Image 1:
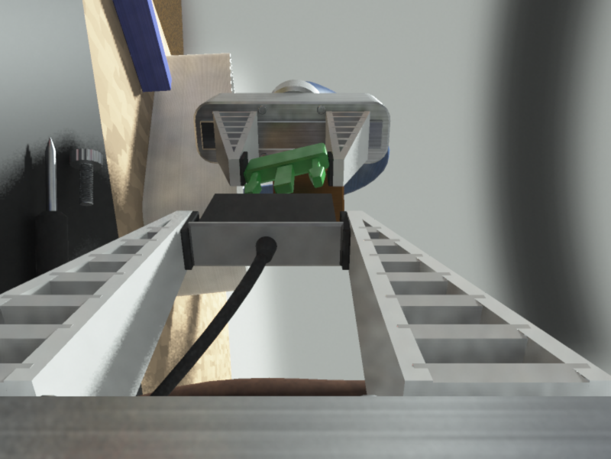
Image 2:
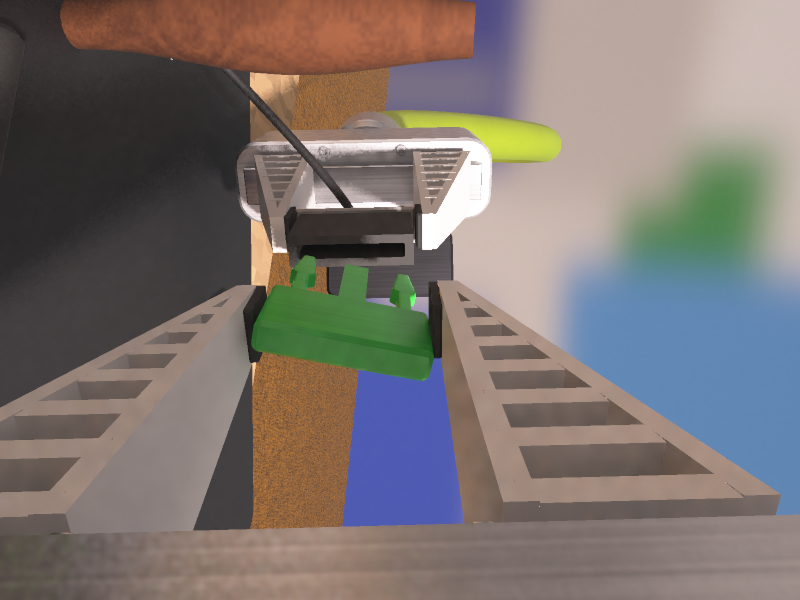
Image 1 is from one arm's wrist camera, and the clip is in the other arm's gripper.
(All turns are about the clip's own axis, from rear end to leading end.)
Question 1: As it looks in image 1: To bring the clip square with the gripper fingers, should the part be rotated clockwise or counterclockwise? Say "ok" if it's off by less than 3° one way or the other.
clockwise
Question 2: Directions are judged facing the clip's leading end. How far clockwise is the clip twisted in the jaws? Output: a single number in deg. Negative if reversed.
-13
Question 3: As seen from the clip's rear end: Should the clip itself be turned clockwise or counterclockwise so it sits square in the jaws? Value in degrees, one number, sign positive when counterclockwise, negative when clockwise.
13
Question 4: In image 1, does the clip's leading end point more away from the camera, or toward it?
toward
